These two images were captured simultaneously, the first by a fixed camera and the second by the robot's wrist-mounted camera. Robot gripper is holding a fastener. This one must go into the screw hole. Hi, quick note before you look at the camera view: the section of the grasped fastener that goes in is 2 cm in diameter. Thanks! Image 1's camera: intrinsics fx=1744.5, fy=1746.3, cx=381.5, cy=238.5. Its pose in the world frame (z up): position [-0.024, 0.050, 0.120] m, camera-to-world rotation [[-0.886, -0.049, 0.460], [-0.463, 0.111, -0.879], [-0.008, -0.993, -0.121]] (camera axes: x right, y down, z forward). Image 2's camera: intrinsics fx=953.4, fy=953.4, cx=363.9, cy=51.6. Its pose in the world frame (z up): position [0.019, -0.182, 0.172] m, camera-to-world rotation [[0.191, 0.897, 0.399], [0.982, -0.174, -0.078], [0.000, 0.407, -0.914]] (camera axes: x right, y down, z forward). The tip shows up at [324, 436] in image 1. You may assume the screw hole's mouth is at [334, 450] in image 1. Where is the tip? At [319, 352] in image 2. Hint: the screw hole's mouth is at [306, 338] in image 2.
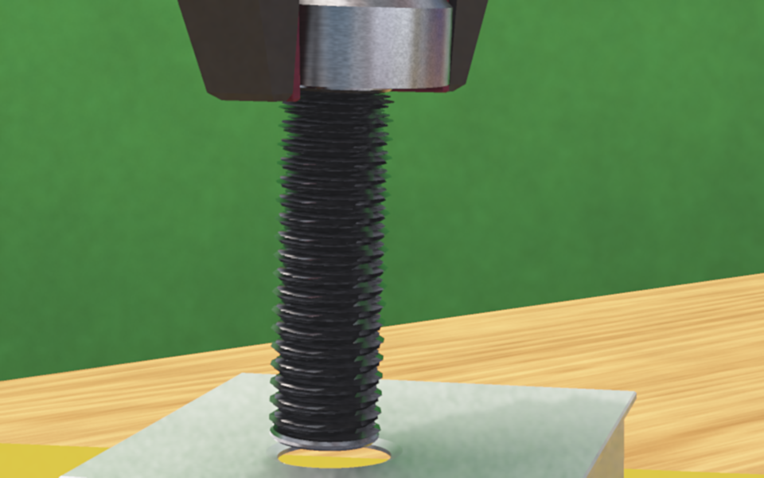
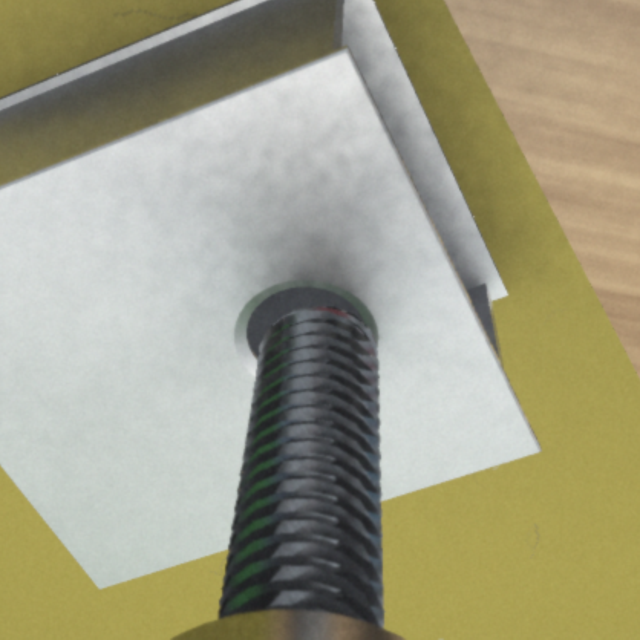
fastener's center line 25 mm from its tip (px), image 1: [329, 297]
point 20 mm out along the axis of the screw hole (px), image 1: [332, 339]
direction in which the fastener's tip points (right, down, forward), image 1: [-0.04, 0.99, 0.16]
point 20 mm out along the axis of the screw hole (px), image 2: [298, 431]
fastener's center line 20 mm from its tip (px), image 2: [313, 441]
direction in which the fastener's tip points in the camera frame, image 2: [0.00, -0.35, 0.94]
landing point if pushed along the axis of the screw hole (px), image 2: [320, 340]
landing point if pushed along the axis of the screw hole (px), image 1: [324, 453]
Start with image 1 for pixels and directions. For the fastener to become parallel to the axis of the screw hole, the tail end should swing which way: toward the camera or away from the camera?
away
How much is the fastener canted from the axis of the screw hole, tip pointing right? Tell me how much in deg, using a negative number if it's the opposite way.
-3
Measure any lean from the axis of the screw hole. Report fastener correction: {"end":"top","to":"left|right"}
{"end":"top","to":"left"}
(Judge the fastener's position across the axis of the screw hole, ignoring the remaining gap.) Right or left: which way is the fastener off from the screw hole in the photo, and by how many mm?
Left, 2 mm
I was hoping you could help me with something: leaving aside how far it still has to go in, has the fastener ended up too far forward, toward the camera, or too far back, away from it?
forward
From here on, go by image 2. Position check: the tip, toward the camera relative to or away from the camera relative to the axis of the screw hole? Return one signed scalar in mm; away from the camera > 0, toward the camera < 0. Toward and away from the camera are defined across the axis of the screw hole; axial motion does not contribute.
0
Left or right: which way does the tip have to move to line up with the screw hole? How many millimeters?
2 mm left
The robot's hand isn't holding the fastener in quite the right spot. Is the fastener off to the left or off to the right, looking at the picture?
It's off to the right.
